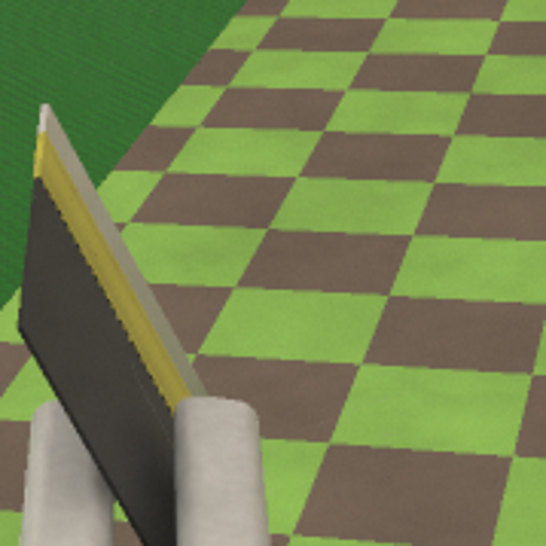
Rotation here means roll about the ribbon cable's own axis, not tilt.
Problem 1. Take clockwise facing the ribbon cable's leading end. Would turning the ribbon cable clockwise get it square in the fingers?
No

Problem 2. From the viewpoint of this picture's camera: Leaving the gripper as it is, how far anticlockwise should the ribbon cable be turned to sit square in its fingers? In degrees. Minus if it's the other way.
-26
